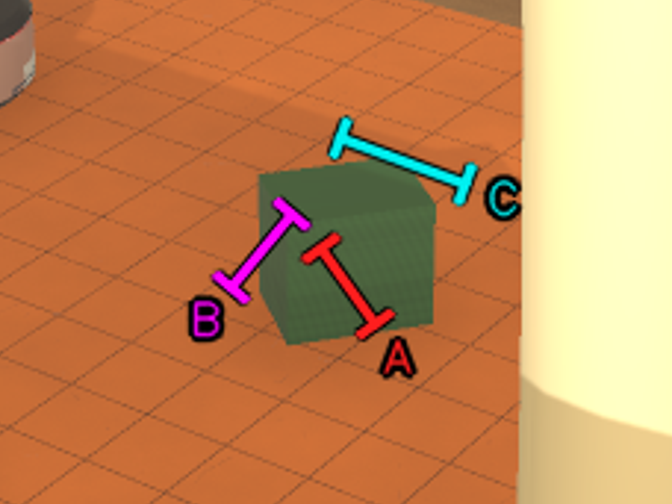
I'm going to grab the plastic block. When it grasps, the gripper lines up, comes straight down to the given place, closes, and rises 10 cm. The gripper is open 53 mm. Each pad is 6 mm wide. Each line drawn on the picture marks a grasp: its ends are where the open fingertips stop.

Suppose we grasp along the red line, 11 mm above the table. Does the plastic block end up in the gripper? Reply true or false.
true
